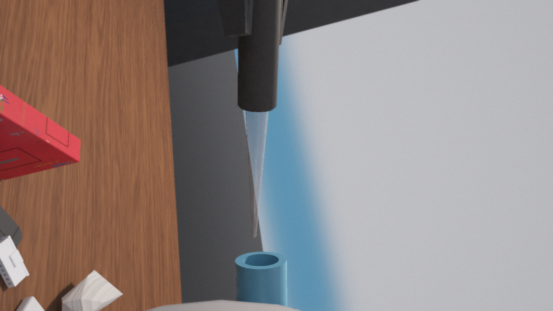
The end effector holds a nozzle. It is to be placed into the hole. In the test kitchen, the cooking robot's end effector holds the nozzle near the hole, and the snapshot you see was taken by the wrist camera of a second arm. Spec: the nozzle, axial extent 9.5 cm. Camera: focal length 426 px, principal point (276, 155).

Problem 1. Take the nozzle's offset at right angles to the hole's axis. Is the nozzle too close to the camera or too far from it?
Too close
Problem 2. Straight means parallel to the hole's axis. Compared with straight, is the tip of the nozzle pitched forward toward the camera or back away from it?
The tip is pitched back away from the camera.
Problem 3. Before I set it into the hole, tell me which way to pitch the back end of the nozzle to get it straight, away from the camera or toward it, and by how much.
Away from the camera by 15°
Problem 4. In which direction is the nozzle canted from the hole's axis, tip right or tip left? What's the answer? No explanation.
left
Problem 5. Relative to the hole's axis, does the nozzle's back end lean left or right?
right
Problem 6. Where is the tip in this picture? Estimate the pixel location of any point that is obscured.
(253, 236)
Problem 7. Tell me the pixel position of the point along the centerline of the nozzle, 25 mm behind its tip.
(255, 172)
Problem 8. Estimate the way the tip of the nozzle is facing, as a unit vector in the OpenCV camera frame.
[-0.04, 0.94, 0.34]
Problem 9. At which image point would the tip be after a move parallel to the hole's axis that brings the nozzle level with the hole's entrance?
(254, 264)
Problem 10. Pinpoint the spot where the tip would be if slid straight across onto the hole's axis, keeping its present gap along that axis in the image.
(260, 232)
